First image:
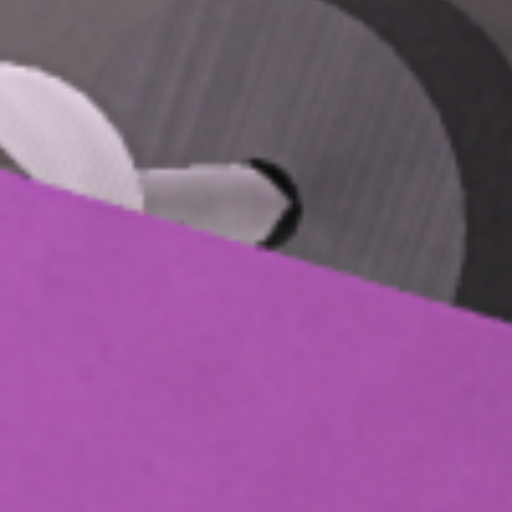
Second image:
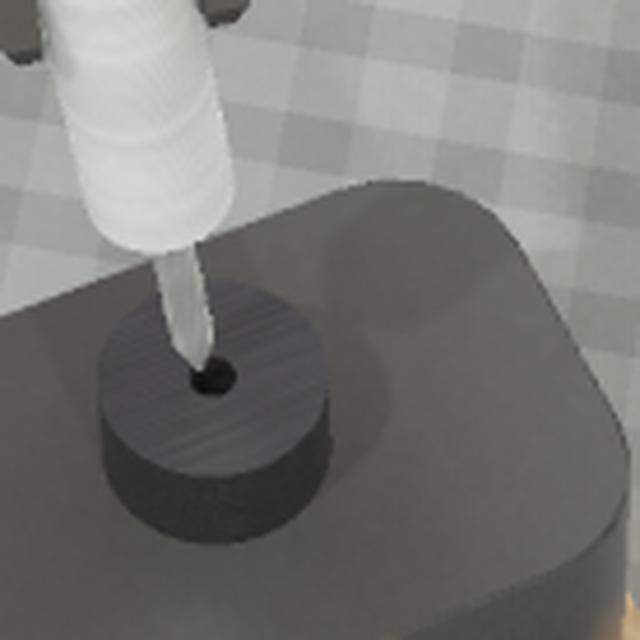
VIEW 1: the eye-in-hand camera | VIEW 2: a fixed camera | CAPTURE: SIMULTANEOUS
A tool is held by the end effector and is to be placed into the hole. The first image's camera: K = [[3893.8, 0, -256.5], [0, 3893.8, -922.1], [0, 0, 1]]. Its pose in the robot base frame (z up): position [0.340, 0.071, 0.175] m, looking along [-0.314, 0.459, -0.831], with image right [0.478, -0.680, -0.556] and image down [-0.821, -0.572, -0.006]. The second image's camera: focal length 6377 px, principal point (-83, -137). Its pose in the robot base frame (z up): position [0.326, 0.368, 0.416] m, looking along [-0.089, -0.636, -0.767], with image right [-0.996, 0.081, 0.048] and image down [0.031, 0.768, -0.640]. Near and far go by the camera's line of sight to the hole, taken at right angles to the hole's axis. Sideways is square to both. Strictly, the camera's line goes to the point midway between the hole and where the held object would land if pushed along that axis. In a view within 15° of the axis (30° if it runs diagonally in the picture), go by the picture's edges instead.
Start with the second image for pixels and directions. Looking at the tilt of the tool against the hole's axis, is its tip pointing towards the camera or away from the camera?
Away
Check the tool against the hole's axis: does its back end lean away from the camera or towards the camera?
Towards
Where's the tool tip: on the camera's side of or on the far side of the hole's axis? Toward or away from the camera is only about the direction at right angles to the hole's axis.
Far side
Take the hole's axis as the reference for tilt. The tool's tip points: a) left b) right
b
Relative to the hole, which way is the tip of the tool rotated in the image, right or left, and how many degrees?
Right, 5 degrees
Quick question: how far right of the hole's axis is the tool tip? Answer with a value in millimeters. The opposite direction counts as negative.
-0.9
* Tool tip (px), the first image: (283, 202)
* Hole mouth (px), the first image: (260, 204)
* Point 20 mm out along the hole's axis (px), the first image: (26, 275)
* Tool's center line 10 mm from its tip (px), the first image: (182, 211)
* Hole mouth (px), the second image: (212, 377)
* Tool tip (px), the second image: (200, 369)
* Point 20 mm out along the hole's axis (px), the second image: (204, 224)
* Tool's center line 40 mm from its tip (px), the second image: (133, 73)
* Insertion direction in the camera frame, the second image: [0.06, 0.60, 0.79]
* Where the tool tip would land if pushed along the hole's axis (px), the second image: (200, 370)
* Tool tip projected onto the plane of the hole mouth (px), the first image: (285, 201)
